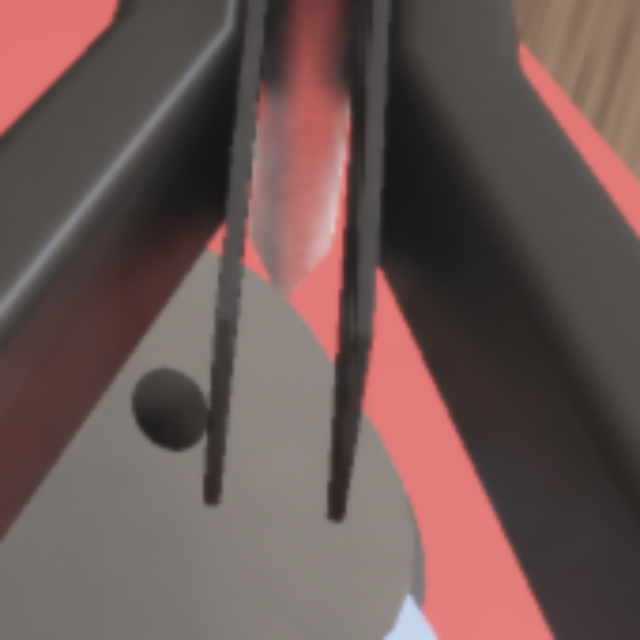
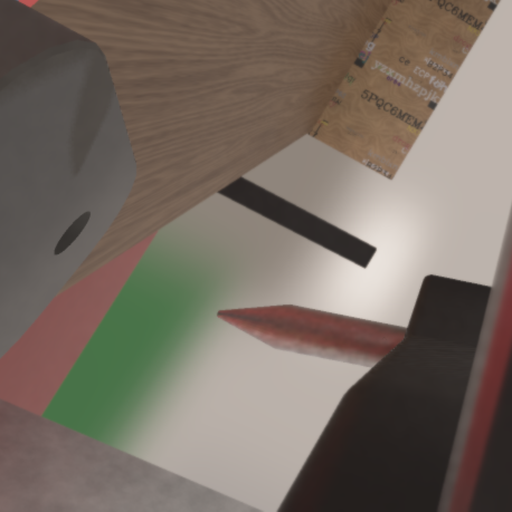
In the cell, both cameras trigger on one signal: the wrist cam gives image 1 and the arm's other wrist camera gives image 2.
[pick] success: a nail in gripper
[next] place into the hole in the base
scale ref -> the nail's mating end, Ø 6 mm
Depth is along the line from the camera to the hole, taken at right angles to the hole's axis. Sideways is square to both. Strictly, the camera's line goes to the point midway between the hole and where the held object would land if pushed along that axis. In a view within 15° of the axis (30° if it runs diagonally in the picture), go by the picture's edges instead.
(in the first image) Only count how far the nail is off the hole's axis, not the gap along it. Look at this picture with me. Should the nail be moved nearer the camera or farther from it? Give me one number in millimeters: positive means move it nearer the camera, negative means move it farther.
-0.8 mm
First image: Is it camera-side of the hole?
Yes.
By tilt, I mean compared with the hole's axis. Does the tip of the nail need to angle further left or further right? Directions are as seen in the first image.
Further left
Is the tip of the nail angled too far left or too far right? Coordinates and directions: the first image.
Too far right
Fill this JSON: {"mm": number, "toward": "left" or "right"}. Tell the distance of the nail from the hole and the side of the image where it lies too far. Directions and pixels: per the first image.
{"mm": 1.0, "toward": "right"}
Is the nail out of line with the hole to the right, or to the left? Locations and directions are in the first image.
right
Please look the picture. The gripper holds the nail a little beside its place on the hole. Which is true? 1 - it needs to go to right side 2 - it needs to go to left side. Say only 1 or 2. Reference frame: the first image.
2
